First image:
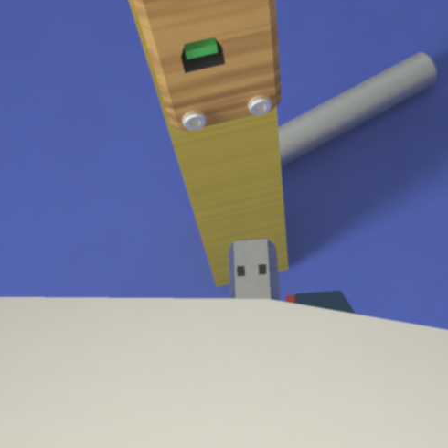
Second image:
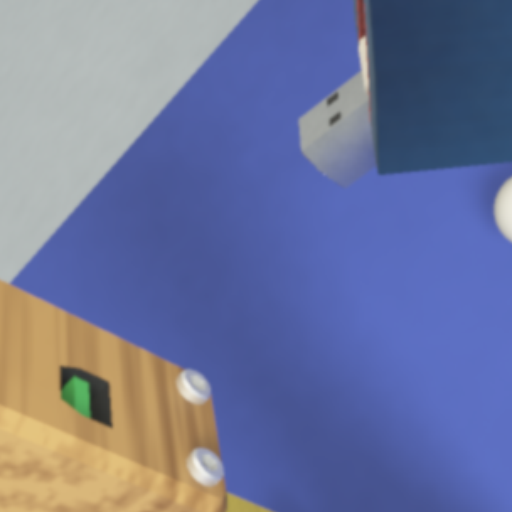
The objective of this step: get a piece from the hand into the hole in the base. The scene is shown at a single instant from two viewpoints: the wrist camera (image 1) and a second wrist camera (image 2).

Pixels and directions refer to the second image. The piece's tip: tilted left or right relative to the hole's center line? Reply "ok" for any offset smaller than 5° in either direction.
left
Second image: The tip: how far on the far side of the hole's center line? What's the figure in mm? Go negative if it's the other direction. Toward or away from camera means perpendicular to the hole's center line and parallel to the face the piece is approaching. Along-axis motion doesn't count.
-0.1
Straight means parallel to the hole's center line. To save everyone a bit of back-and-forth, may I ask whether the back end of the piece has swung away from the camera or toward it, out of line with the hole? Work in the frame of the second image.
Toward
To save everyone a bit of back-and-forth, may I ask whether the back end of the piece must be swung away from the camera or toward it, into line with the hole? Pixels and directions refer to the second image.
Away
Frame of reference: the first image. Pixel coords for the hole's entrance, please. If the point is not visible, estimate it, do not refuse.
(202, 55)
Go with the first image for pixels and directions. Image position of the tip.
(252, 247)
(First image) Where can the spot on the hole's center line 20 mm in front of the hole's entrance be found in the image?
(223, 133)
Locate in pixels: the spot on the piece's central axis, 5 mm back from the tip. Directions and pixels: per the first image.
(253, 274)
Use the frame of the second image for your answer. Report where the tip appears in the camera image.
(320, 151)
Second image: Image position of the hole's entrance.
(85, 393)
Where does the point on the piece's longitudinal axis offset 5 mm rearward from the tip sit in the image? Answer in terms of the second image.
(351, 128)
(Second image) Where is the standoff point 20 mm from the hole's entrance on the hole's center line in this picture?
(186, 288)
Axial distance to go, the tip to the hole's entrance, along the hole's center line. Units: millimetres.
44.8 mm
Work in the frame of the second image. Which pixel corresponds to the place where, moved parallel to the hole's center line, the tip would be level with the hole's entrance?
(86, 394)
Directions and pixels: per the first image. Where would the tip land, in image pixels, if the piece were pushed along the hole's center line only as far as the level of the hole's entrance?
(201, 55)
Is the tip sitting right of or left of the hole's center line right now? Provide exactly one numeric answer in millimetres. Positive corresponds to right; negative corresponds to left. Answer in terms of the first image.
-0.2
